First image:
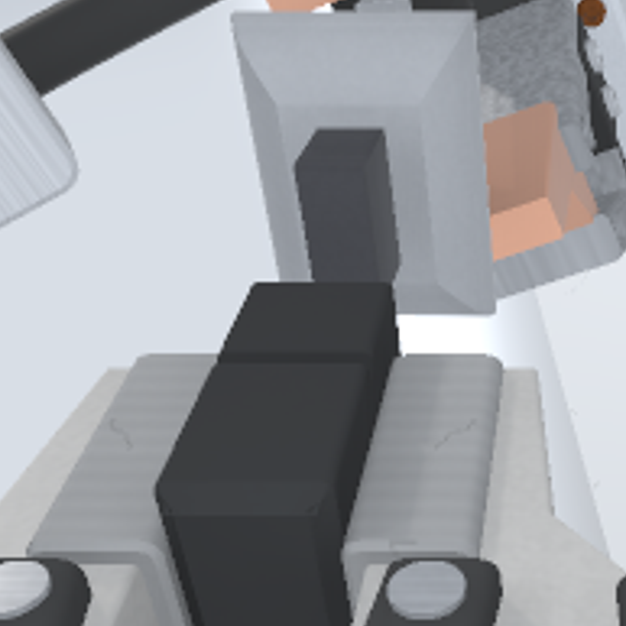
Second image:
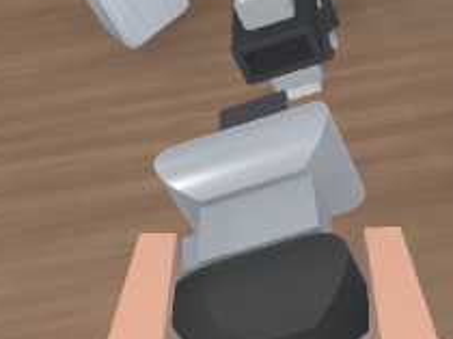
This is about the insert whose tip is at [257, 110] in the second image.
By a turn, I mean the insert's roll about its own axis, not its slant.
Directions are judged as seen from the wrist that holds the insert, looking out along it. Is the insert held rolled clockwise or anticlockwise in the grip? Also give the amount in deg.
Anticlockwise, 19°

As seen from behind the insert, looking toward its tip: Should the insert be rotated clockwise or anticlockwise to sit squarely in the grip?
Clockwise

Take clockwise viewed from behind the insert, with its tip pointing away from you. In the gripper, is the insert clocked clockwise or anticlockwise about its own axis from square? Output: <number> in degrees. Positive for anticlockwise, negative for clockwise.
19
